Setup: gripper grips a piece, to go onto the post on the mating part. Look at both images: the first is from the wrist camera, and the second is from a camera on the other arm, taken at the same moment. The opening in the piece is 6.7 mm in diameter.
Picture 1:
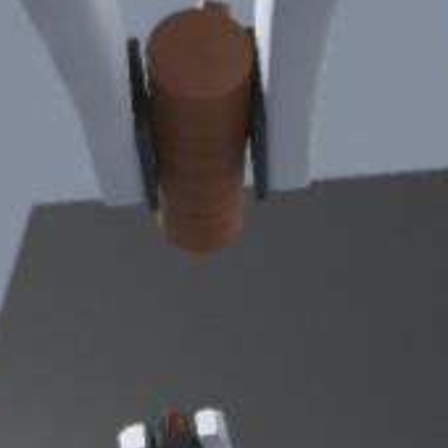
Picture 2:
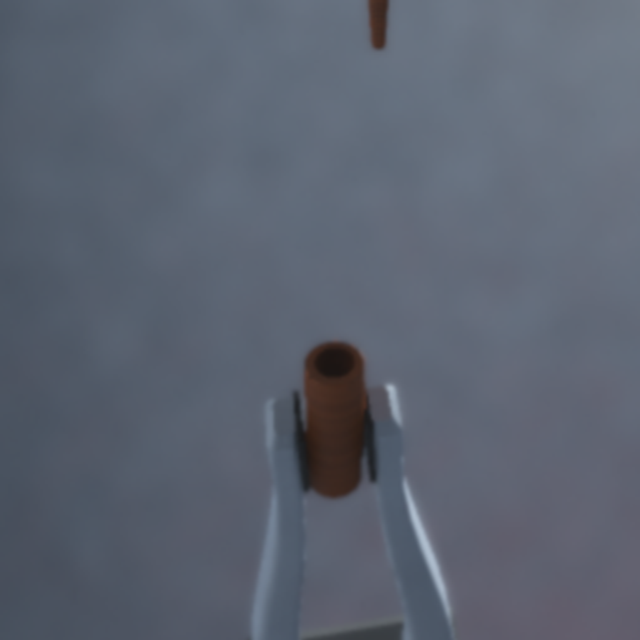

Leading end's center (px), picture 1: (200, 217)
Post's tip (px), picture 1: (171, 408)
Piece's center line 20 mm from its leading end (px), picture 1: (199, 118)
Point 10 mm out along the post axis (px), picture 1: (168, 388)
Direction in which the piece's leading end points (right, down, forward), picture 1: [-0.05, 0.26, 0.96]
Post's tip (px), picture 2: (378, 46)
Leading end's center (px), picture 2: (334, 362)
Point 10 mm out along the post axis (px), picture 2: (378, 110)
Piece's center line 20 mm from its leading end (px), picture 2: (334, 439)
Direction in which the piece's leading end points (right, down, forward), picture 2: [0.06, -0.79, -0.61]
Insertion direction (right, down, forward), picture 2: [0.03, -0.79, -0.61]
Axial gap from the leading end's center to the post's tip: 60.9 mm
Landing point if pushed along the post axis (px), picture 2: (320, 41)
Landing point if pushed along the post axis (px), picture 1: (211, 393)

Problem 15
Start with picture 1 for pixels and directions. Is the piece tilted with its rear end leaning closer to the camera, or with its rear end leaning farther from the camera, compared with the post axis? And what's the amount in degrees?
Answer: 0°

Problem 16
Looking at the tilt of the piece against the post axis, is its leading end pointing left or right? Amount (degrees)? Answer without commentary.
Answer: 2° left

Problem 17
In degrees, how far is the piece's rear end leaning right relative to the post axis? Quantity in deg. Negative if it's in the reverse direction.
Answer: 2

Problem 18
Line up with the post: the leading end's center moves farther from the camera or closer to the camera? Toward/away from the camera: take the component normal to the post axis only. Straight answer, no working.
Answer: Closer

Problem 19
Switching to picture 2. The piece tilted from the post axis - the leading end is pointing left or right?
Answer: Right

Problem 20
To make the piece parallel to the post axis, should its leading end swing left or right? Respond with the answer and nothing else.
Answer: Left
